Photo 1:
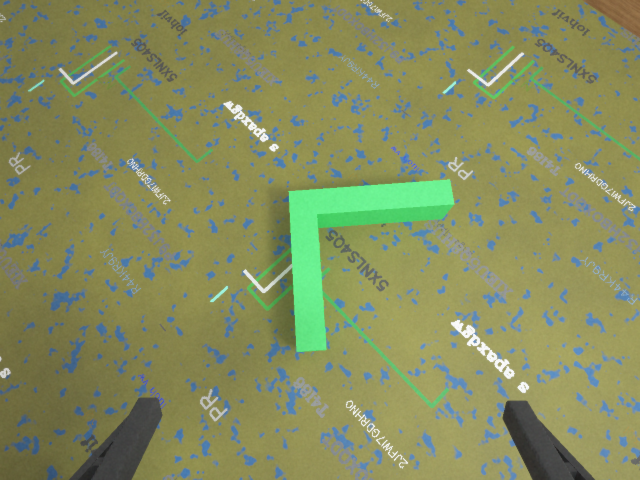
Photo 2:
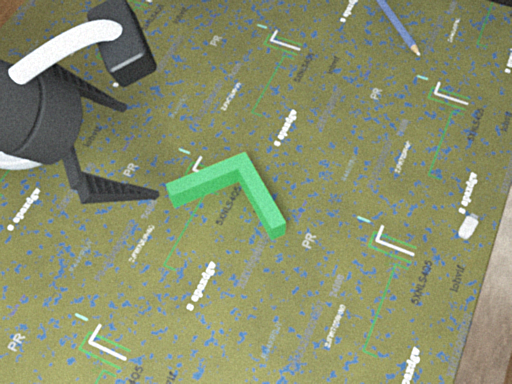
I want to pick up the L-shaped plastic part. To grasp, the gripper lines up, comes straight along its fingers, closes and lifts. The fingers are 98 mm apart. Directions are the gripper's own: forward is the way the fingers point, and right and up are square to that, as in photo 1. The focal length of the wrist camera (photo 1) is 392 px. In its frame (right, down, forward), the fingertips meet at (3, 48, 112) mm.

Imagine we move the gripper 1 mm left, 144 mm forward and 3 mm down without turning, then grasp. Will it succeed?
Yes

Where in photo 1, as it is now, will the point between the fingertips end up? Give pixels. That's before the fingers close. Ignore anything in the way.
(329, 229)
